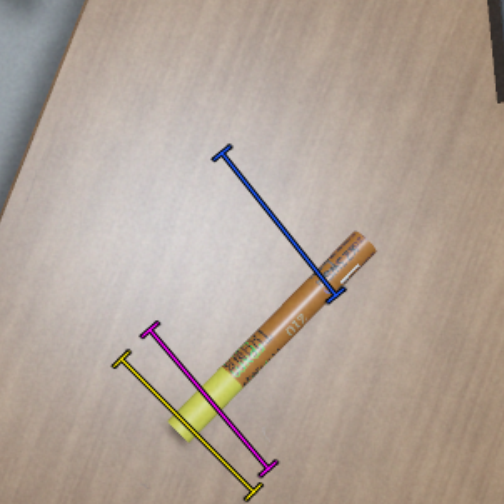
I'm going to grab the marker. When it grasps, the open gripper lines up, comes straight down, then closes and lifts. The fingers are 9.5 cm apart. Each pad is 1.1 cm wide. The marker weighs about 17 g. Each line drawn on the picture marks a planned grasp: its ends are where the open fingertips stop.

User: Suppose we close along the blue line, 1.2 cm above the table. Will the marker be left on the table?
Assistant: Yes.
